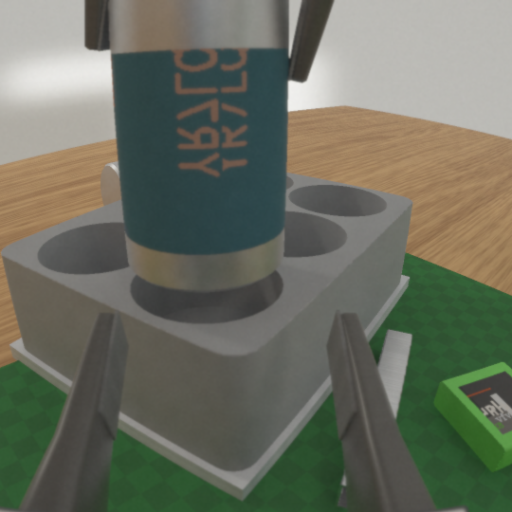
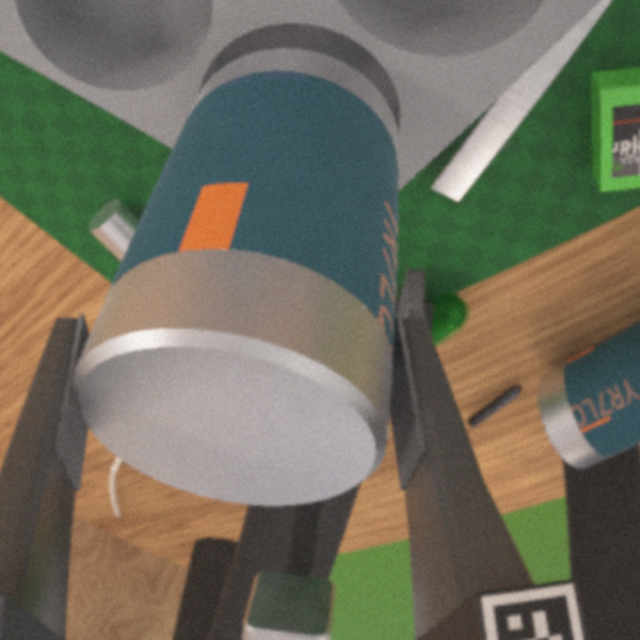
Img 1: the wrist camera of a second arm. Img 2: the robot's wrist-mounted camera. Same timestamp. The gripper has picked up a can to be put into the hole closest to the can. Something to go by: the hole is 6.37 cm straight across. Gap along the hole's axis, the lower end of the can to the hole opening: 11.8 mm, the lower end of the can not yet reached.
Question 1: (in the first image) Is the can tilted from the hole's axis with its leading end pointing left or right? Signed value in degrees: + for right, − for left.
0
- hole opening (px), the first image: (206, 282)
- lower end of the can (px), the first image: (205, 256)
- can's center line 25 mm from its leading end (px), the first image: (203, 197)
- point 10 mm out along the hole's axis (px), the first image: (205, 260)
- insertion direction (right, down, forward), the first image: [0.01, 0.88, 0.48]
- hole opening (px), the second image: (298, 116)
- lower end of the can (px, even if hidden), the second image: (293, 138)
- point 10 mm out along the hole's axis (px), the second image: (294, 133)
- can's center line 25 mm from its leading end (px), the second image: (281, 190)
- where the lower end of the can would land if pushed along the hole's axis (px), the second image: (298, 118)
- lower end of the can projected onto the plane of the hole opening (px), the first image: (206, 282)
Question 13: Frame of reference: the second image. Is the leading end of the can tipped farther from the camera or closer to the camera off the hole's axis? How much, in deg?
0 deg
